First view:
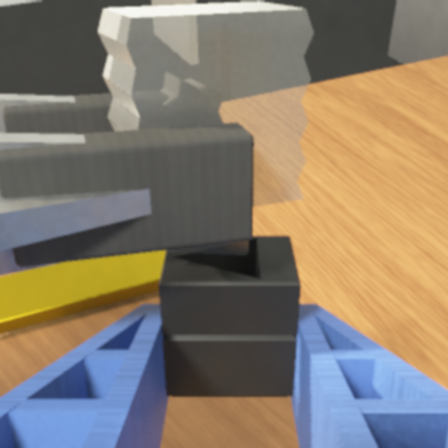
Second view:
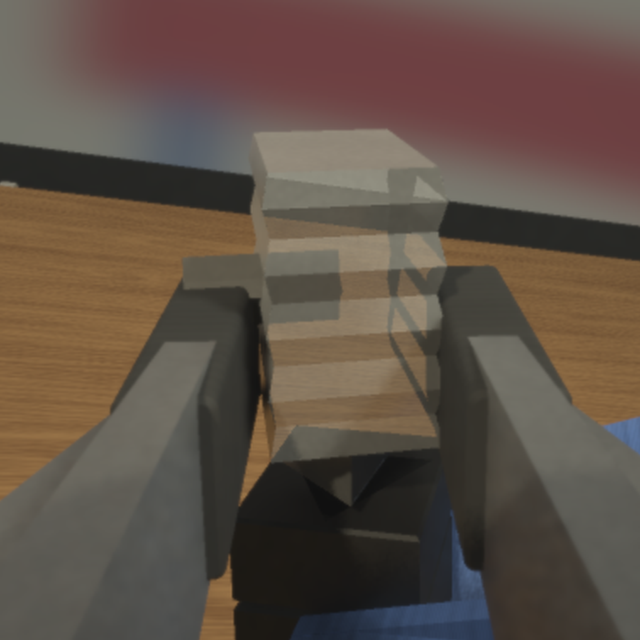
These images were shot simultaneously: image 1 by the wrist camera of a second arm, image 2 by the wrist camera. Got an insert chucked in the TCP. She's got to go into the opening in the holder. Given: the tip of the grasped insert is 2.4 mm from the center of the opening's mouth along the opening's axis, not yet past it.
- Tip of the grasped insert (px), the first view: (209, 243)
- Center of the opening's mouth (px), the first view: (229, 257)
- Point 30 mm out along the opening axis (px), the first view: (229, 71)
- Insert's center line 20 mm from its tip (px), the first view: (206, 124)
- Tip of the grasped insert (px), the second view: (340, 469)
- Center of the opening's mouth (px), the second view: (349, 474)
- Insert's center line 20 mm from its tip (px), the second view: (337, 296)
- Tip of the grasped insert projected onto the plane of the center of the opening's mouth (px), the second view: (340, 489)
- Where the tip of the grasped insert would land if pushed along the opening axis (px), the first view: (209, 256)

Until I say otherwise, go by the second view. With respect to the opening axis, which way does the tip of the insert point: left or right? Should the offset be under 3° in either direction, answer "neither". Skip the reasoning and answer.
neither

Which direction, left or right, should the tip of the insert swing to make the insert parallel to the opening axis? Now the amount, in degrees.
0.7° right

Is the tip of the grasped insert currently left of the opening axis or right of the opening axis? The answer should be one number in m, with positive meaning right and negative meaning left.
-0.001

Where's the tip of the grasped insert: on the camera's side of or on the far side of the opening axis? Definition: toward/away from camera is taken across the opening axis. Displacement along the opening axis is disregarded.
Camera's side

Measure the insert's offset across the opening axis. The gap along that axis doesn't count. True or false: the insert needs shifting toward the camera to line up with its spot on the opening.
False

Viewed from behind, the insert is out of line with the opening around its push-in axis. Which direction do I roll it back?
Clockwise
